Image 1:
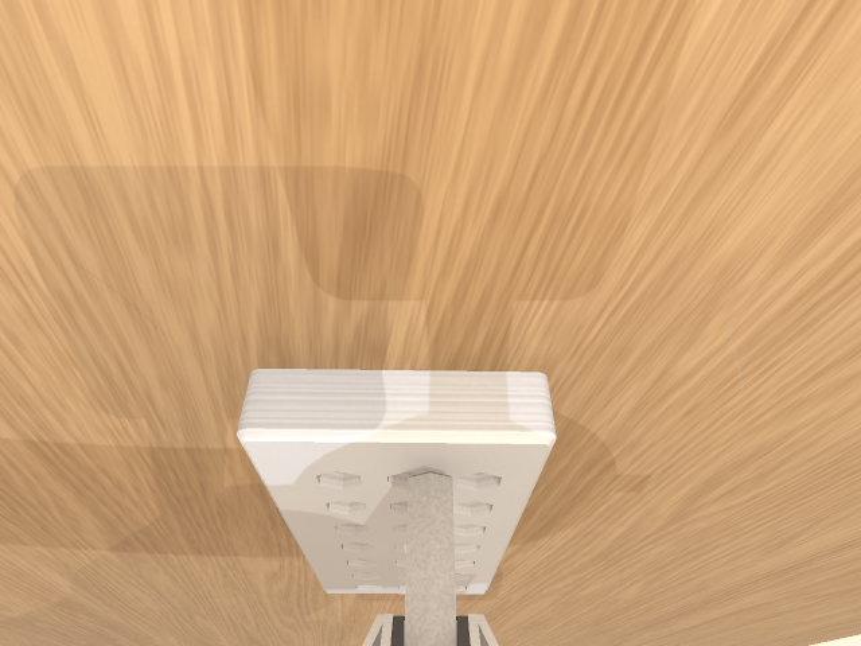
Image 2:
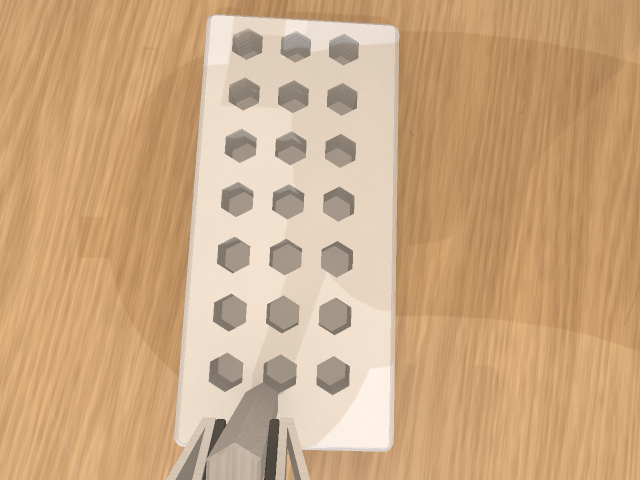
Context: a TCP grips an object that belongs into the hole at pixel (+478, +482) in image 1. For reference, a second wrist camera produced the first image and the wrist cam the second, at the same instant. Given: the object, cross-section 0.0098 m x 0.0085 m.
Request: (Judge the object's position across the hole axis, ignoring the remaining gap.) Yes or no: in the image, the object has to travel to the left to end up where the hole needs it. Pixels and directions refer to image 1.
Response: No
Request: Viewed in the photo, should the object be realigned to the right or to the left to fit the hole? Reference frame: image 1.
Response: Right
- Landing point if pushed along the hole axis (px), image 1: [430, 468]
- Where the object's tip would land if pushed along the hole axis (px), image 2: [262, 399]
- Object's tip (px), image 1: [430, 479]
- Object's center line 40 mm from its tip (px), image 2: [237, 464]
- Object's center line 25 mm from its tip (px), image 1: [430, 623]
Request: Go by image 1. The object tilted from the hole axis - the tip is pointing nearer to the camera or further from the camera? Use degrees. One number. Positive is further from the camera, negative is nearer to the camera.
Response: 0
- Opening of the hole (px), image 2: [226, 372]
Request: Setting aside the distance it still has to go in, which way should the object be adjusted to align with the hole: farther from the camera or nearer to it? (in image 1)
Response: Farther
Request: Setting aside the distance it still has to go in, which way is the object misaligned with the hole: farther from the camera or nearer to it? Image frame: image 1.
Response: Nearer
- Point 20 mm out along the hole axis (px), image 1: [484, 586]
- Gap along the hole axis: 2.3 mm
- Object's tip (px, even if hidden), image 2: [261, 401]
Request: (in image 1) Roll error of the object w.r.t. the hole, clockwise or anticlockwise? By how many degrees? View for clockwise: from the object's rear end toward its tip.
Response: Anticlockwise, 1°
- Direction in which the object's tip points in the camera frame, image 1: [0.00, -0.79, 0.61]
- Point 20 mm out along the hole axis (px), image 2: [209, 389]
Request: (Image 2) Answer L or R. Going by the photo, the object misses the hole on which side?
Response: R
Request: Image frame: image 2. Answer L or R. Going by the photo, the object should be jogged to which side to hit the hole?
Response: L
